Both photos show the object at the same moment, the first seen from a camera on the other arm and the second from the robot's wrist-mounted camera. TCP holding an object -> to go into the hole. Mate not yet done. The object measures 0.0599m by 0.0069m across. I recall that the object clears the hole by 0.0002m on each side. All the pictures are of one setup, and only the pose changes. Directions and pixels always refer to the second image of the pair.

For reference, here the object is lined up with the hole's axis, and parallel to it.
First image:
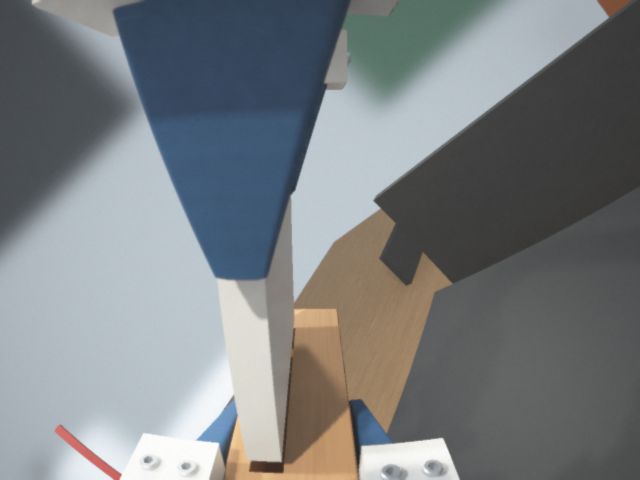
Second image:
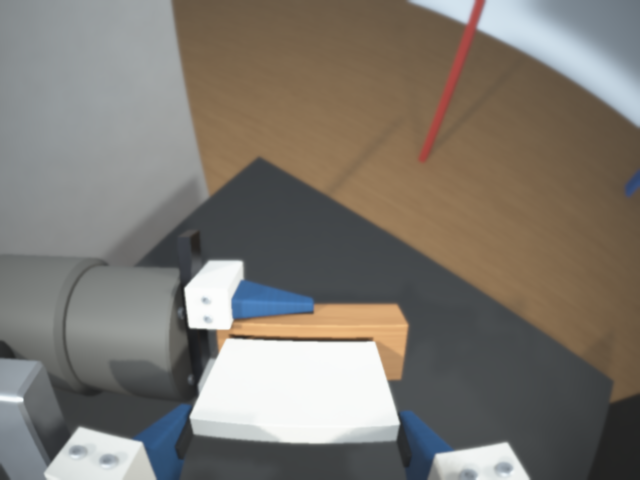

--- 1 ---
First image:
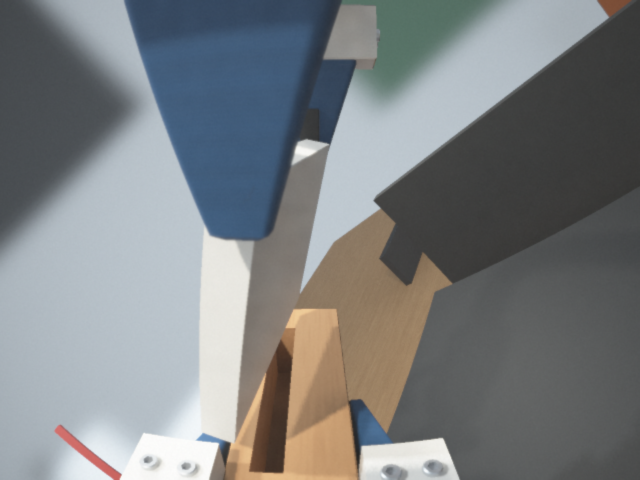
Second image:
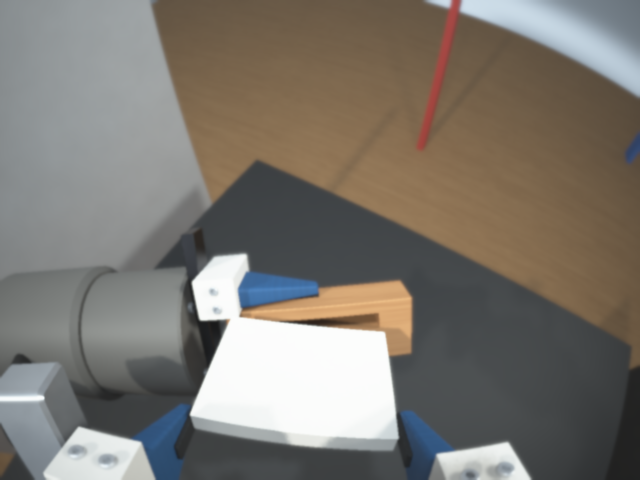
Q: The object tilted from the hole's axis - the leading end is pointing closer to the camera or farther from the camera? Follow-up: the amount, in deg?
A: closer, 12 degrees
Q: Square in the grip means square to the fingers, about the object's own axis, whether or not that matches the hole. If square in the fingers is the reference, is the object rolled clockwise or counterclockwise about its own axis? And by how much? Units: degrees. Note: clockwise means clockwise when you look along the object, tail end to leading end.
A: clockwise, 3 degrees
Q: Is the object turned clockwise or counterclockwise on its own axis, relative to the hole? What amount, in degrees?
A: clockwise, 10 degrees
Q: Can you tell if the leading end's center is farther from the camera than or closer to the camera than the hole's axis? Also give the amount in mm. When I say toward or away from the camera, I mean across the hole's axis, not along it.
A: closer, 3.3 mm
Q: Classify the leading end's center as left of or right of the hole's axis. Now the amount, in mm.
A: left, 0.6 mm
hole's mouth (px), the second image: [308, 326]
